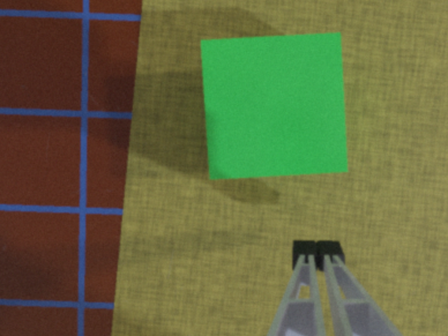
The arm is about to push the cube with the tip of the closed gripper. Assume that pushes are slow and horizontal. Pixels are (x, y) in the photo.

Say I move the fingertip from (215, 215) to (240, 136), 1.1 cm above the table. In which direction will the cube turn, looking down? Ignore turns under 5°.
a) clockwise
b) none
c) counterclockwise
a
